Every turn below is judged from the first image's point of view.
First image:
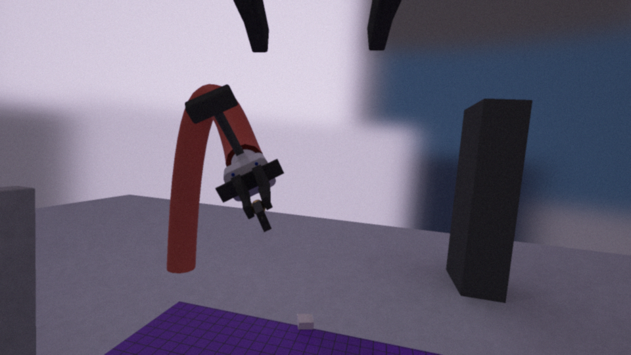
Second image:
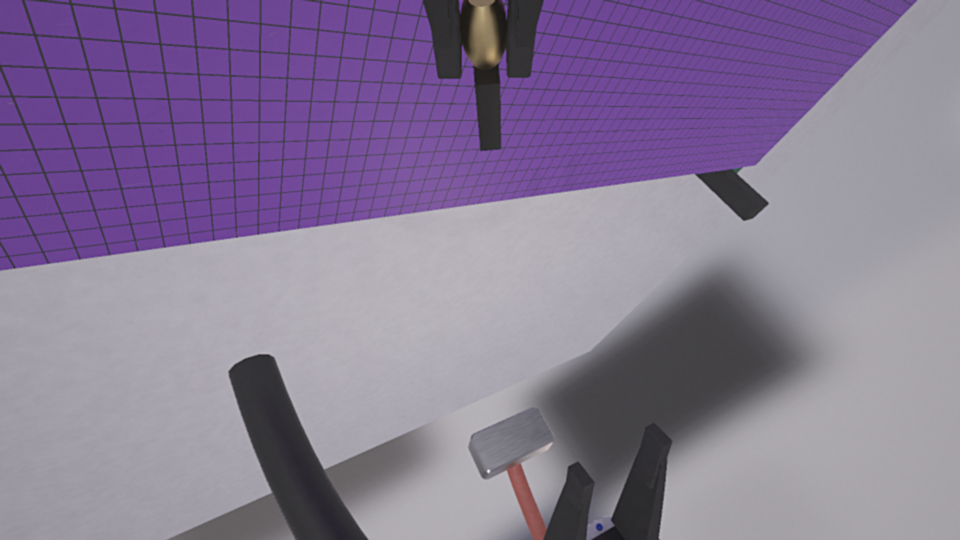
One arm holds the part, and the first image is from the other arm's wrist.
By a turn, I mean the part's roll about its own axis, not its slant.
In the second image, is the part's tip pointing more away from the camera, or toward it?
Away
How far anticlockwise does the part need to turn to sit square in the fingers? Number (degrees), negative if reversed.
3
